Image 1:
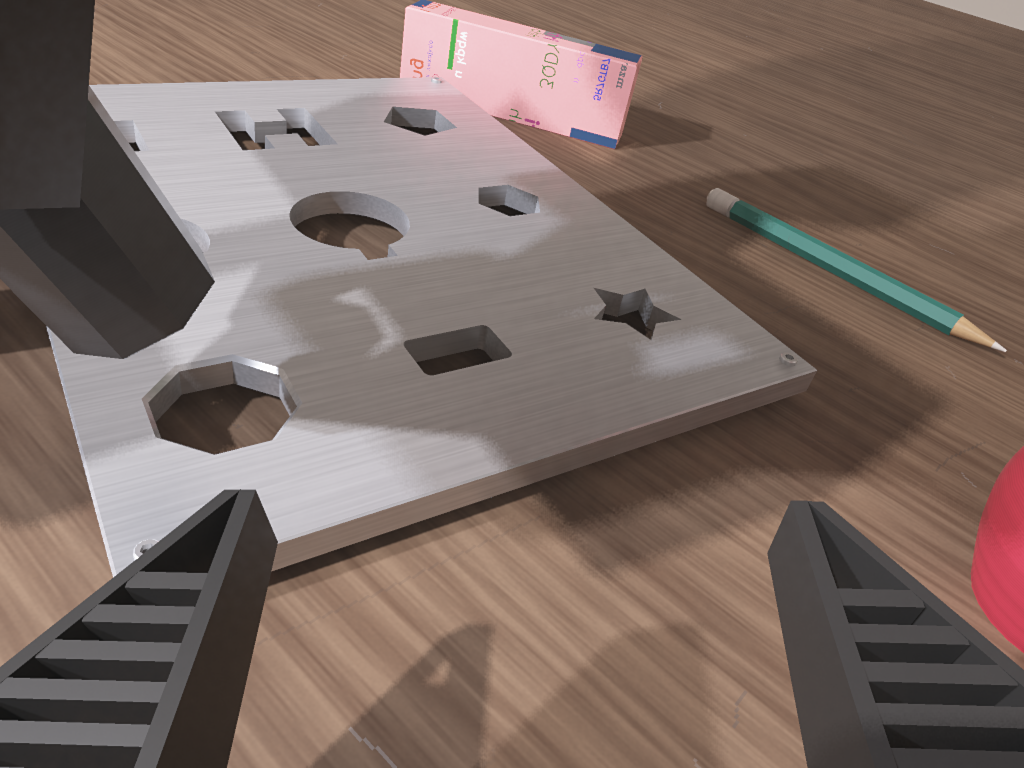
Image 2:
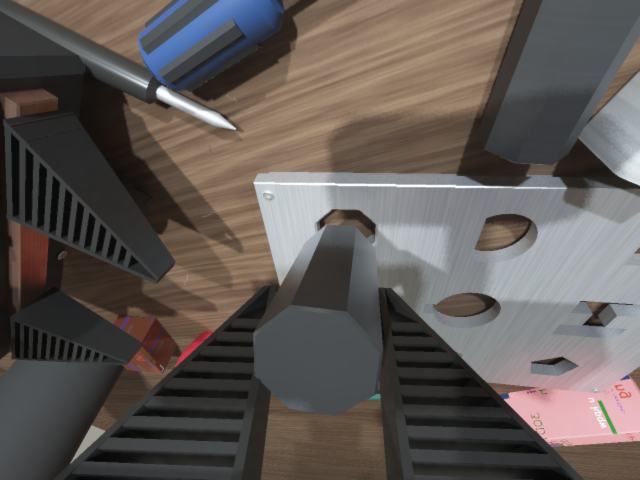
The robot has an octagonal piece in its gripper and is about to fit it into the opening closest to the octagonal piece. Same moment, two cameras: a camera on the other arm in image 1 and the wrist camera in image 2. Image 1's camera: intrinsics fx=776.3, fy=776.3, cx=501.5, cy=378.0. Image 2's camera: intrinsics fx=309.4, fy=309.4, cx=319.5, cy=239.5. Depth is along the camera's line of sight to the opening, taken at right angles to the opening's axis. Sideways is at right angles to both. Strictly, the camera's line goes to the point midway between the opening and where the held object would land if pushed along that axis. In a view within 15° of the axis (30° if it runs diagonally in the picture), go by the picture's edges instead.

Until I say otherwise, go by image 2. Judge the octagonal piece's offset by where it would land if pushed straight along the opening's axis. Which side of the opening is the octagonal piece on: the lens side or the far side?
the lens side

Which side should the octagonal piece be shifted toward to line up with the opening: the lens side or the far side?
the far side

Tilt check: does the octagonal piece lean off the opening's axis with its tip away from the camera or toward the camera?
Away

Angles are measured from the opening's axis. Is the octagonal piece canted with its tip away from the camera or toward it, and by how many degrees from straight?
Tip away from the camera, 25°

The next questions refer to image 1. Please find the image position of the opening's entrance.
(223, 400)

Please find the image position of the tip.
(142, 301)

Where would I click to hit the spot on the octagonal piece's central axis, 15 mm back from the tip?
(87, 234)

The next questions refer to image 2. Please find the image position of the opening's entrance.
(346, 234)

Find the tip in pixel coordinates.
(339, 258)

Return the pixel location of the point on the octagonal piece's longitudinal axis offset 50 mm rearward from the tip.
(318, 348)

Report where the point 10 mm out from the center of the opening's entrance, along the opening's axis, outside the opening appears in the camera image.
(344, 249)

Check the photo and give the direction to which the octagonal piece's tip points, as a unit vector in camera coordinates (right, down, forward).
[0.14, -0.32, 0.94]

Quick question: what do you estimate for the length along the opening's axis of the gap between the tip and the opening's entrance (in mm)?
26.2 mm

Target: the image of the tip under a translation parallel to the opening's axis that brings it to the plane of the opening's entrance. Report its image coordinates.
(344, 212)

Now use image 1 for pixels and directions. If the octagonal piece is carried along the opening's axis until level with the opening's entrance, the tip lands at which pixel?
(158, 417)

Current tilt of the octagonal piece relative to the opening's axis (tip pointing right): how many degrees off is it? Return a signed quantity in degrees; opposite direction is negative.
25

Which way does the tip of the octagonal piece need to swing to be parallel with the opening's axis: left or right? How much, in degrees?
Left, 25 degrees

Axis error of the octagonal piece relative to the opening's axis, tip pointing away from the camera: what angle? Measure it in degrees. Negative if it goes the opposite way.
4

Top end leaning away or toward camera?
toward

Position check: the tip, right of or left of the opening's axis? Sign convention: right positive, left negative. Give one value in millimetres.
-11.9

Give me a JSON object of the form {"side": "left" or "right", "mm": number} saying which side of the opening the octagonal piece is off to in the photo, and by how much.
{"side": "left", "mm": 11.9}
